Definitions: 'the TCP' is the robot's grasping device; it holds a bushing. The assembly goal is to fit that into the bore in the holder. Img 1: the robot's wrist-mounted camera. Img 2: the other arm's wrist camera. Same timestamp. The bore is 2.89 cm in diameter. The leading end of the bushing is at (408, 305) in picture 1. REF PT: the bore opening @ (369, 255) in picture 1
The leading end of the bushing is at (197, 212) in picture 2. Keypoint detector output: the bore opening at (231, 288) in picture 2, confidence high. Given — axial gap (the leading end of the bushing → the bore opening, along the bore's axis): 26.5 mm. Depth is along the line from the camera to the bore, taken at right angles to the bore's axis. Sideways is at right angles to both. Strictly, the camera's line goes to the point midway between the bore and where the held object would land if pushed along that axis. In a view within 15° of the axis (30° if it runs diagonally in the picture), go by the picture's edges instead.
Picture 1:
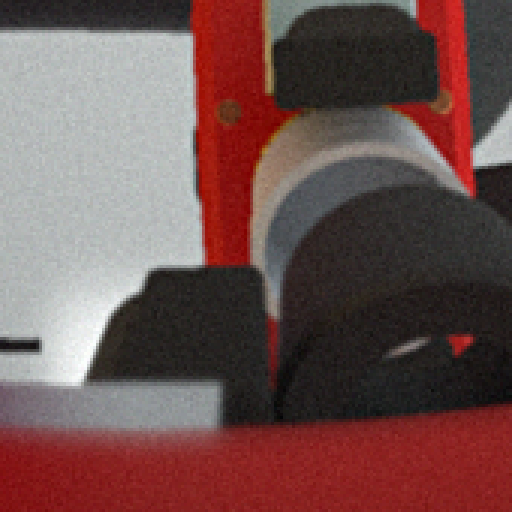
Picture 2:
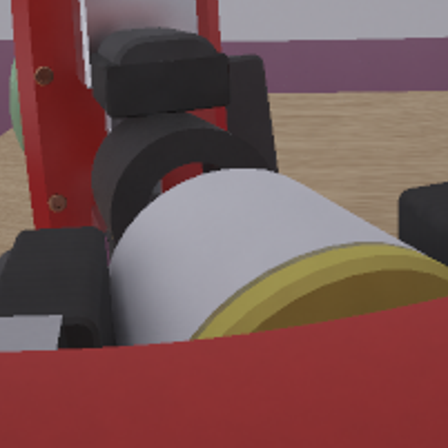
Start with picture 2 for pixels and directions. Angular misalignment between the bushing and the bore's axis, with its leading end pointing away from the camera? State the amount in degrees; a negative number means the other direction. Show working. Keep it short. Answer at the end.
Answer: Leading end at (197, 212)
20 mm back along its center line: (170, 185)
If it were straight, that would be at (168, 181)
The difference has a component of 4.0 px farther from the camera
At about 4.9 px/mm, that's 4.0 / 4.9 = 0.8 mm
Its tail end leans asin(0.8 / 20) = 2° that way, so its leading end points closer to the camera
Answer: -2
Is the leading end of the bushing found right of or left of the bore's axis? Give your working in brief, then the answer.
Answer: Leading end at (197, 212), bore at (231, 288)
Gap along the axis ≈ 26.5 mm
Pushed straight in, it lands at (255, 272)
Its miss has a component of 28.2 px right
Scale that way ≈ 7.78 px/mm
Offset = 28.2 / 7.78 = 3.6 mm
Answer: Right
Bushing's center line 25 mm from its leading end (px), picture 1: (440, 412)
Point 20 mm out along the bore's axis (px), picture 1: (387, 311)
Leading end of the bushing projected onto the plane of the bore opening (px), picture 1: (379, 232)
